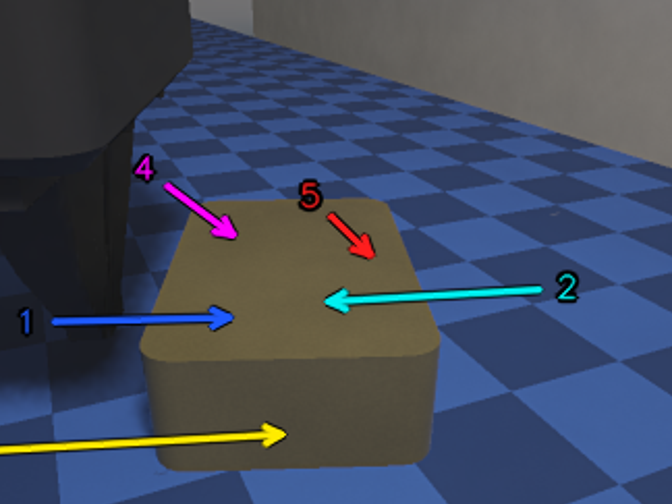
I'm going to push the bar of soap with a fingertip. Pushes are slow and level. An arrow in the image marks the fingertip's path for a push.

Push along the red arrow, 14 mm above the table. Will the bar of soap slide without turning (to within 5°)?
No.
